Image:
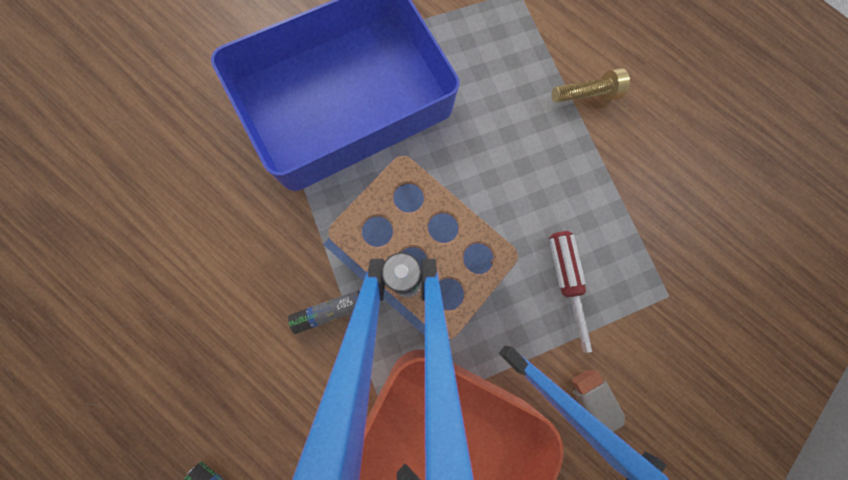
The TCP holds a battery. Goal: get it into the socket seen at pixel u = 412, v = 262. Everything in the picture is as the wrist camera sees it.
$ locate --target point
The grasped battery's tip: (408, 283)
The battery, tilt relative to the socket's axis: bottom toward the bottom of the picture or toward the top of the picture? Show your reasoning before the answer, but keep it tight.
Bottom at (408, 283)
50 mm back along its center line: (403, 275)
If it were straight, that would be at (409, 279)
The difference has a component of 4.0 px toward the top of the picture
At about 2.01 px/mm, that's 4.0 / 2.01 = 2.0 mm
Its back end leans asin(2.0 / 50) = 2° that way, so its bottom points toward the bottom of the picture
Answer: down
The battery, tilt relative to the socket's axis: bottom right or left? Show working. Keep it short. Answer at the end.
Bottom at (408, 283)
50 mm back along its center line: (403, 275)
If it were straight, that would be at (409, 279)
The difference has a component of 6.6 px left
At about 2.01 px/mm, that's 6.6 / 2.01 = 3.3 mm
Its back end leans asin(3.3 / 50) = 4° that way, so its bottom points right
Answer: right
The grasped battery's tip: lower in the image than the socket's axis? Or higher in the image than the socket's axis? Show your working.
Bottom at (408, 283), socket at (412, 262)
Gap along the axis ≈ 2.3 mm
Pushed straight in, it lands at (407, 283)
Its miss has a component of 21.0 px toward the bottom of the picture
Scale that way ≈ 1.52 px/mm
Offset = 21.0 / 1.52 = 13.8 mm
Answer: lower
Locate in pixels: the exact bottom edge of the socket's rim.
(412, 278)
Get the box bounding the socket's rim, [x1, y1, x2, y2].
[396, 246, 428, 278]
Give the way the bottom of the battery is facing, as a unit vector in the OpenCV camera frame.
[0.00, 0.21, 0.98]
